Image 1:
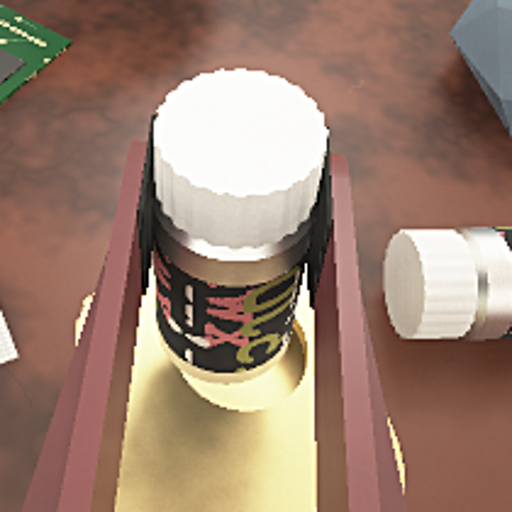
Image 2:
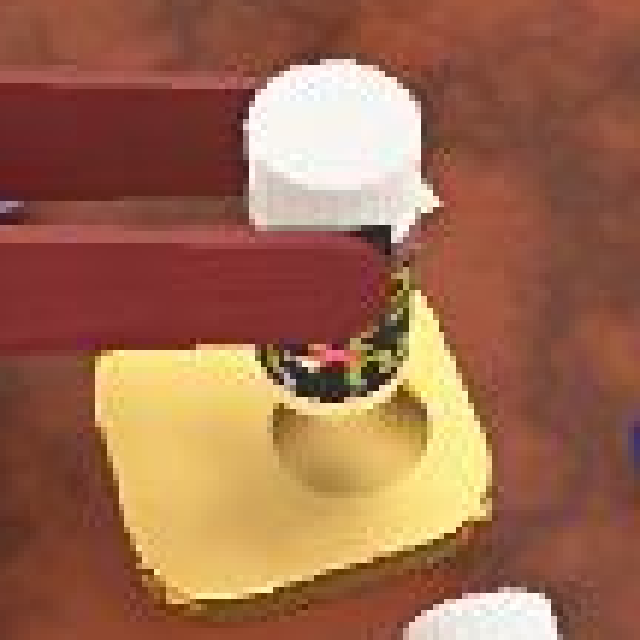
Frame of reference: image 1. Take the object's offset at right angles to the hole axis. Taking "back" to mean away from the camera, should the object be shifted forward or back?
back

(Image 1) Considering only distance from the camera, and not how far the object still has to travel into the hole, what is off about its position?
It is too close to the camera

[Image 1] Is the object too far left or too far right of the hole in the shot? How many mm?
Left, 4.6 mm

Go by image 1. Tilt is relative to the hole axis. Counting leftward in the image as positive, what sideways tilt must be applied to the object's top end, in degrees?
-5°
